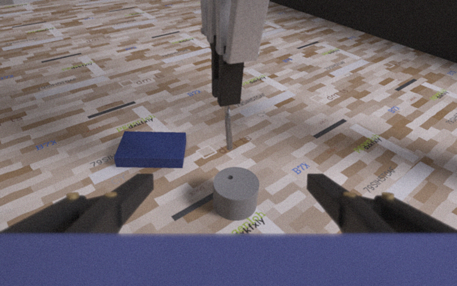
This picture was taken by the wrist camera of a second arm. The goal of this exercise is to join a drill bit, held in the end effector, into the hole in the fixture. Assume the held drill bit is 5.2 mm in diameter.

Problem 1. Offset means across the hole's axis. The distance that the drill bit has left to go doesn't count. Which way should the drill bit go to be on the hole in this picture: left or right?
right
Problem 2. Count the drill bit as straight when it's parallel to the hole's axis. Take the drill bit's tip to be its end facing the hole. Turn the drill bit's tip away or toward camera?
away
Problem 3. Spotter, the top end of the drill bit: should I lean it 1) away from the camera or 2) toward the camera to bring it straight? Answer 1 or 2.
2
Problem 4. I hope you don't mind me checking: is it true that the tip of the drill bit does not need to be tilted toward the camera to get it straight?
Yes
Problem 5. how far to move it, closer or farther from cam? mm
closer, 3 mm
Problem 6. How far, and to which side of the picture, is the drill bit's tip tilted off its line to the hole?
6.1° to the right
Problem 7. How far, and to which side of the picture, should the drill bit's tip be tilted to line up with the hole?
6.1° to the left
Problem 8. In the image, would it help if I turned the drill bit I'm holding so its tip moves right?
No
